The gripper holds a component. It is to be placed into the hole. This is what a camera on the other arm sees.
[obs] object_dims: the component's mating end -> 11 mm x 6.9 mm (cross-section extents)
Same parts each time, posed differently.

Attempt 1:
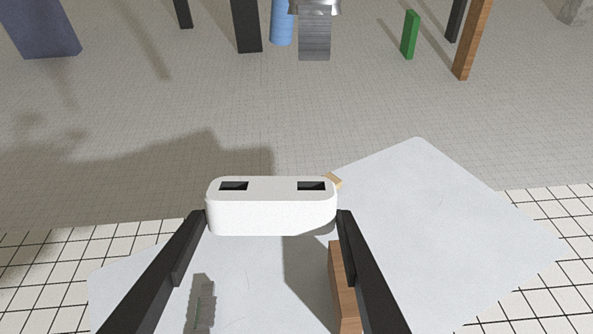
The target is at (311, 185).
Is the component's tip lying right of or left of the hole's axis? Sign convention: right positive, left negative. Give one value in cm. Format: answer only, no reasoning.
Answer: -0.01
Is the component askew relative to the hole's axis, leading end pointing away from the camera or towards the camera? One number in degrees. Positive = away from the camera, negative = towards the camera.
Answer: 0
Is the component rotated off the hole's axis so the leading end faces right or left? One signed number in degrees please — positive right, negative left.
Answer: 0
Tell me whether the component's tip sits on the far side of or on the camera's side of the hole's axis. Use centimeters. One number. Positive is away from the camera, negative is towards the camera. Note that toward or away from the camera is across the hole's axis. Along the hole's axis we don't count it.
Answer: -0.01
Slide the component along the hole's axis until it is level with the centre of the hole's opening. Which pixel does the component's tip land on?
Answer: (310, 185)

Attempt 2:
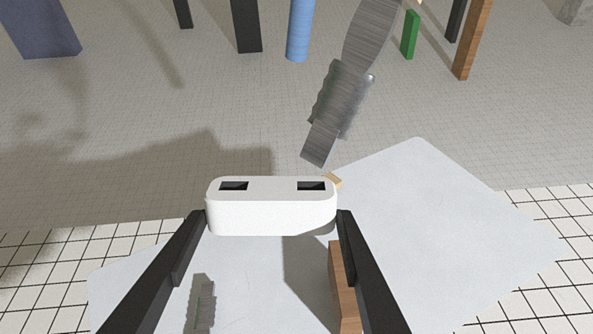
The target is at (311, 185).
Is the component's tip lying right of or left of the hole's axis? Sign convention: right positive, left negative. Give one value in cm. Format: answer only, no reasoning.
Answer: 0.07
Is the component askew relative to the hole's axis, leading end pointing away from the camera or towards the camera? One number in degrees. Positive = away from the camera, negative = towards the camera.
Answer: -1
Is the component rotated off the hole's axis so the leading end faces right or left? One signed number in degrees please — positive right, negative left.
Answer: -20
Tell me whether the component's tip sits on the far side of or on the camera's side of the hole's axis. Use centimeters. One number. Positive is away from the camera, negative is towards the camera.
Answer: 0.24
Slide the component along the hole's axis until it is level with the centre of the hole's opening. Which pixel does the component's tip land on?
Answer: (312, 182)

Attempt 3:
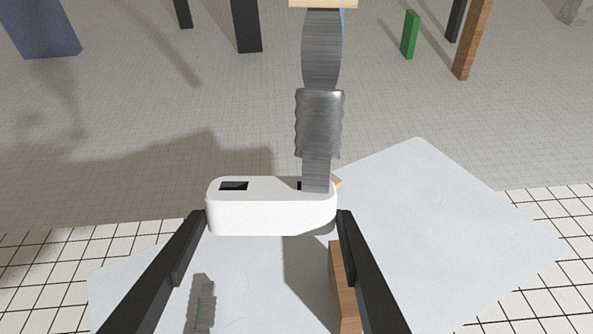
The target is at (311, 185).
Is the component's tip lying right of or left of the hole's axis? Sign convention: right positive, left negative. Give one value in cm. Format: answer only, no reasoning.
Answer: 0.19
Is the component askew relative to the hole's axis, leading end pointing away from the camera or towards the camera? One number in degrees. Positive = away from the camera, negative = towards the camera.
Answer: -2
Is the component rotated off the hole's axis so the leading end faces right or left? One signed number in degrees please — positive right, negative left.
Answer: -1
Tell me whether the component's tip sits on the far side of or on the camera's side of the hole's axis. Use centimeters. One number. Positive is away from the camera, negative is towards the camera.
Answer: -0.47
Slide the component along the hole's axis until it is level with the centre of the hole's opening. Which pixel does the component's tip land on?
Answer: (315, 191)

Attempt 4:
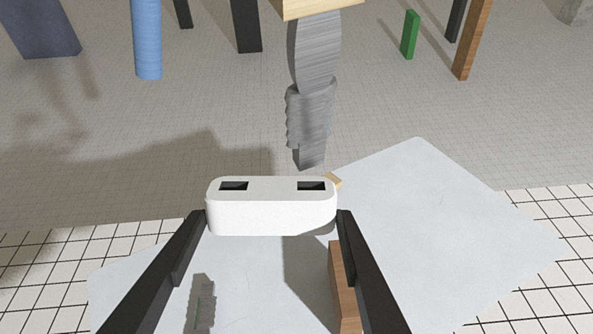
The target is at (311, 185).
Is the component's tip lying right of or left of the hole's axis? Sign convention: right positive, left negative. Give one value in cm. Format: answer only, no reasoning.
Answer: -0.15
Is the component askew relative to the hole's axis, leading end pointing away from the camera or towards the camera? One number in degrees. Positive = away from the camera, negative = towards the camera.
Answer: 28
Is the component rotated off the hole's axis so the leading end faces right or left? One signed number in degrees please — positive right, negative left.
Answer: -1
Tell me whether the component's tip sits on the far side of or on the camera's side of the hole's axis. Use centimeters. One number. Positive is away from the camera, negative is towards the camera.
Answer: 0.02
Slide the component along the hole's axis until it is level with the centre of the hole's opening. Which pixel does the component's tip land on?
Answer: (307, 185)

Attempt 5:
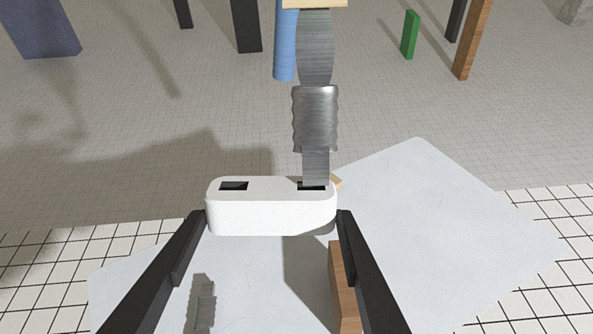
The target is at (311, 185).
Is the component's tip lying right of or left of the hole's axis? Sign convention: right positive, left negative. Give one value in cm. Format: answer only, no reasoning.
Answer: 0.18
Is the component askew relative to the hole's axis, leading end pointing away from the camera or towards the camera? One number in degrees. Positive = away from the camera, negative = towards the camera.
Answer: -3
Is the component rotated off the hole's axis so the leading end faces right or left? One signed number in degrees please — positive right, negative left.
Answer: 2
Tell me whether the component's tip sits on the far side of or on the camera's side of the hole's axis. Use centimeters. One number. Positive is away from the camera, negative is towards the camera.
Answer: 0.10
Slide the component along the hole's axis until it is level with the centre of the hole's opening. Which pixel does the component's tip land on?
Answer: (315, 184)

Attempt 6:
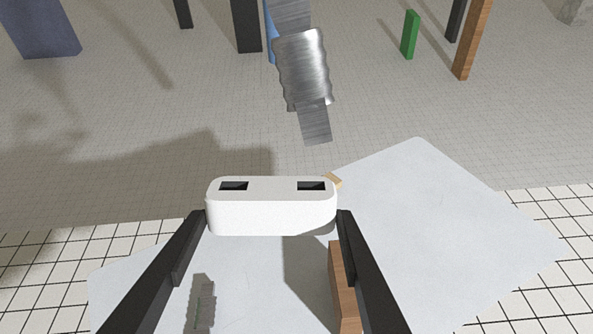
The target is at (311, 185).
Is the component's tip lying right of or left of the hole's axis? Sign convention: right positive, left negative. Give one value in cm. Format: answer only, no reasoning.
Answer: 0.24
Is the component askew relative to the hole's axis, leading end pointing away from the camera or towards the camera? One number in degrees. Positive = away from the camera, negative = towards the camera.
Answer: 2
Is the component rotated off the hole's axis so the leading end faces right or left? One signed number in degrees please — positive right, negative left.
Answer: 13
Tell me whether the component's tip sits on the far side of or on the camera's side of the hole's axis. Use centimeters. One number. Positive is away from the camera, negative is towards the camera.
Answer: -0.12
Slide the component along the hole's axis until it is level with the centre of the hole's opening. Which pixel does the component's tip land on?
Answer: (316, 187)

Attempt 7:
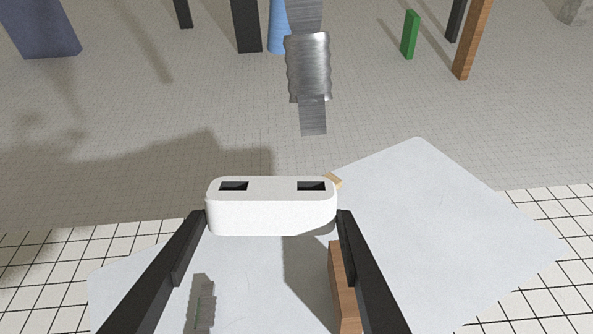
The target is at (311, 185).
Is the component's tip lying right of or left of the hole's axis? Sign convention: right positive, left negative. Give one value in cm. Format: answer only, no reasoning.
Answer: 0.04
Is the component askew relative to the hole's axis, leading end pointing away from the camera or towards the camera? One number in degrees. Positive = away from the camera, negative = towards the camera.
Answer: 0
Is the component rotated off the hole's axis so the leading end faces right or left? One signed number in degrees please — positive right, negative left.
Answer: 5
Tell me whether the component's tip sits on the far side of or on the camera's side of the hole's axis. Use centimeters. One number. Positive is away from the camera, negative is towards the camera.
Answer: 1.39
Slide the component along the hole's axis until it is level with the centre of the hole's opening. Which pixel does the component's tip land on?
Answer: (312, 170)

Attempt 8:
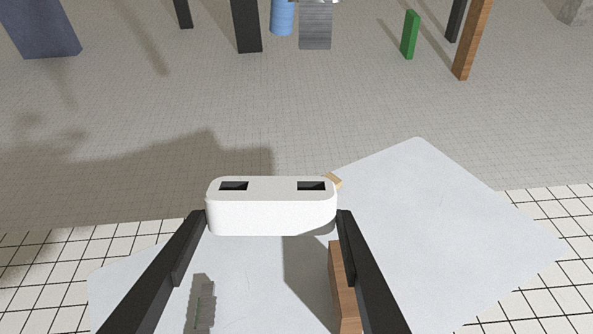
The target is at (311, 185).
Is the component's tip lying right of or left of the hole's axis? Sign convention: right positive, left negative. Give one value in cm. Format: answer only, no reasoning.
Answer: 0.00
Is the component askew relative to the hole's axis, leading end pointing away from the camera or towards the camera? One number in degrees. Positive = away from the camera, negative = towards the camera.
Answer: 0
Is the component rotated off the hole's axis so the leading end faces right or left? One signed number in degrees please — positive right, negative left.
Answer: 0
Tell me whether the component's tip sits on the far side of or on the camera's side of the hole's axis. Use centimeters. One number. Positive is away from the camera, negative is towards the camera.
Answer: 0.00
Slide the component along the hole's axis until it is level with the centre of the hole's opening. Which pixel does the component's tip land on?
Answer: (311, 185)
